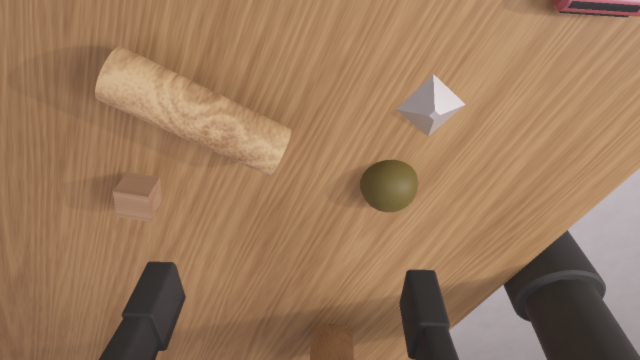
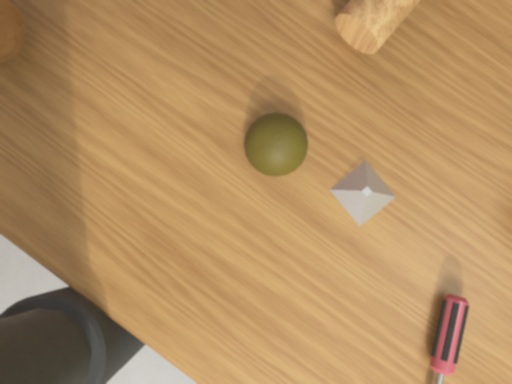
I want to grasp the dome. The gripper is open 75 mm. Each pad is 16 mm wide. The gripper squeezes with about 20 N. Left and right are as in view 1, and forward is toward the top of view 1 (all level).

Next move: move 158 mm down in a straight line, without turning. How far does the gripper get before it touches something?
All the way
